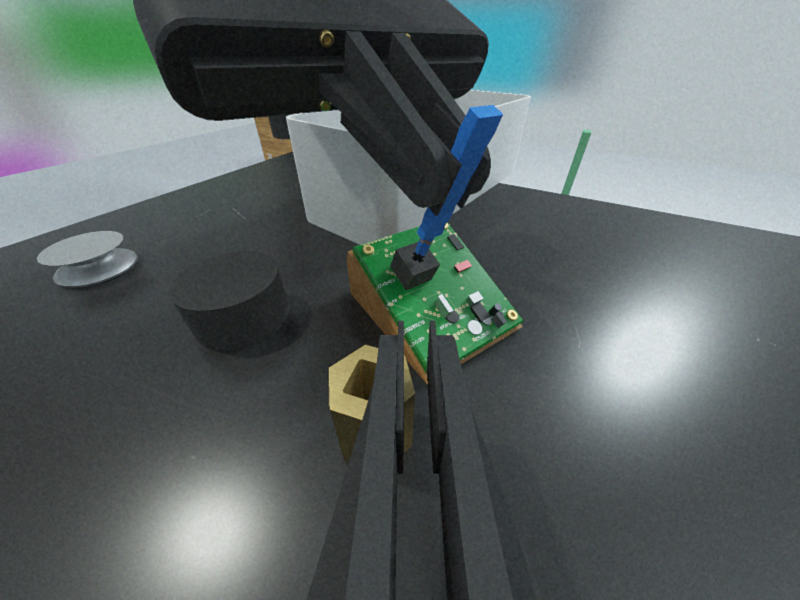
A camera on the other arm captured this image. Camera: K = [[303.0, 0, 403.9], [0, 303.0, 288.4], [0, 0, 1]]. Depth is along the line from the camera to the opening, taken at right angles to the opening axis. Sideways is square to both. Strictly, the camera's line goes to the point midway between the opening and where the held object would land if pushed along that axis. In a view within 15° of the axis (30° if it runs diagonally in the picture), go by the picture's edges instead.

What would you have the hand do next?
It's lined up and straight, so push it straight in.
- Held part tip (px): (420, 251)
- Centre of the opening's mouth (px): (418, 257)
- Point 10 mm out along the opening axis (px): (424, 243)
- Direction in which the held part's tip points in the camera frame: [-0.24, 0.50, 0.83]
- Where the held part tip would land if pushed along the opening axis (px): (418, 257)
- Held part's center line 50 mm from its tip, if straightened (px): (465, 156)
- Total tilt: 0.0 degrees
